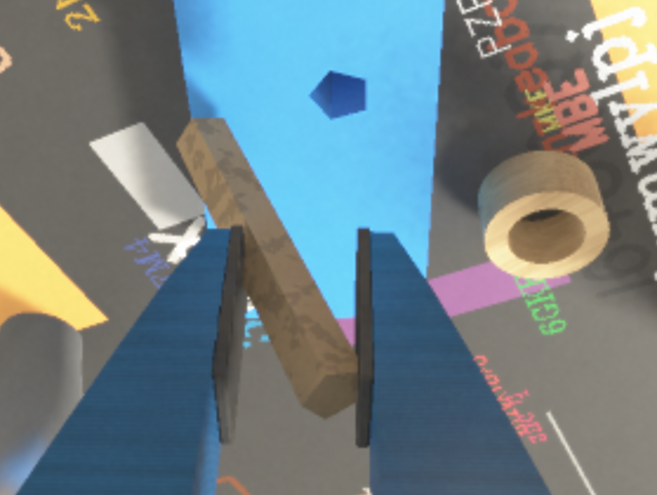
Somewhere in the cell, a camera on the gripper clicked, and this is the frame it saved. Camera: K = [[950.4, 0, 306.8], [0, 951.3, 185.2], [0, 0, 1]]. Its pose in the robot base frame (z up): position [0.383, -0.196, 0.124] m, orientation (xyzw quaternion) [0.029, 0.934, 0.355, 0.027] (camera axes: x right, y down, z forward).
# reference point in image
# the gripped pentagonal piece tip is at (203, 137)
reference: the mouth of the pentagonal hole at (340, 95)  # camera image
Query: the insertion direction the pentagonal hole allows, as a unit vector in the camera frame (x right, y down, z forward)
[0.03, -0.66, 0.75]
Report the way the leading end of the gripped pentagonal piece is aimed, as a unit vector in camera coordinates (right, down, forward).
[-0.37, -0.60, 0.71]
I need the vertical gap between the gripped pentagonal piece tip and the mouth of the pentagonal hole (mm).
2.7
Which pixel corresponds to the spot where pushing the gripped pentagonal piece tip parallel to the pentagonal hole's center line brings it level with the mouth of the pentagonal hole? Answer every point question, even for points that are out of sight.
(205, 125)
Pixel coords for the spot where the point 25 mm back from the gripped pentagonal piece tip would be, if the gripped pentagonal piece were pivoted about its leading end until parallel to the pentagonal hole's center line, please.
(182, 258)
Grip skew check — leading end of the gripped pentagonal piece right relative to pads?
No
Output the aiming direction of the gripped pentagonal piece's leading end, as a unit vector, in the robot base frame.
[0.40, -0.01, -0.92]
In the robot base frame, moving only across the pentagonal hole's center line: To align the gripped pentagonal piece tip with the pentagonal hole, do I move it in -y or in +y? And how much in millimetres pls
4.6 mm -y
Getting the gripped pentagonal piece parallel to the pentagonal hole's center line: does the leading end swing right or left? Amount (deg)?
23 degrees right
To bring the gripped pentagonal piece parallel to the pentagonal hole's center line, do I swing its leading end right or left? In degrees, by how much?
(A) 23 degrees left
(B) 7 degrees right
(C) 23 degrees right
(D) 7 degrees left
C
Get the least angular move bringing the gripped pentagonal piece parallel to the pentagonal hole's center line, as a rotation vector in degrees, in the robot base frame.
[1, 23, 0]
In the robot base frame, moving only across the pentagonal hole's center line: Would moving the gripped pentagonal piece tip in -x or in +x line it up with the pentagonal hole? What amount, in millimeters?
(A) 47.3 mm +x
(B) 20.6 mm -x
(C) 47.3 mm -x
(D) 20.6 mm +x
B
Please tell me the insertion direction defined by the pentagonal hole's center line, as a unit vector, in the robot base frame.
[0.00, 0.00, -1.00]
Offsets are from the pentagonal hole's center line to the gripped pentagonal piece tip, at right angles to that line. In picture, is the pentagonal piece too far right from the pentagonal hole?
No
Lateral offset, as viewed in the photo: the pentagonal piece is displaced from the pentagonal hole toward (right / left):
Left
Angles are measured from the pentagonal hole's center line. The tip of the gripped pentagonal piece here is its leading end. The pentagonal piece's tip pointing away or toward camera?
away
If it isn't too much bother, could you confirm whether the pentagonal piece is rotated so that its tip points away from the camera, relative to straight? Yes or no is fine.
Yes
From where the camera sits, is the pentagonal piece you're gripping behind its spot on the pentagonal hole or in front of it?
Behind
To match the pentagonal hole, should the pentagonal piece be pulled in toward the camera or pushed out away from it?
Pulled in
